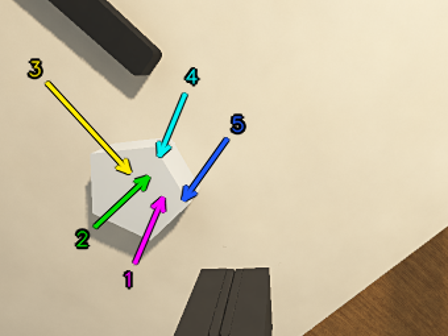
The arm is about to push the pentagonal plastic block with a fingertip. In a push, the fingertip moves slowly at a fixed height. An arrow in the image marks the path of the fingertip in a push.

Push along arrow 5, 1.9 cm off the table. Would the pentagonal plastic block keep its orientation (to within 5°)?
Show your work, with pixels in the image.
The push goes from [226, 139] to [184, 198].
In the image, it goes mostly down.
The center of mass is at [144, 185].
The push's line passes right of the center of mass.
Pushing down, right of the center of mass, turns it clockwise.
Answer: No.
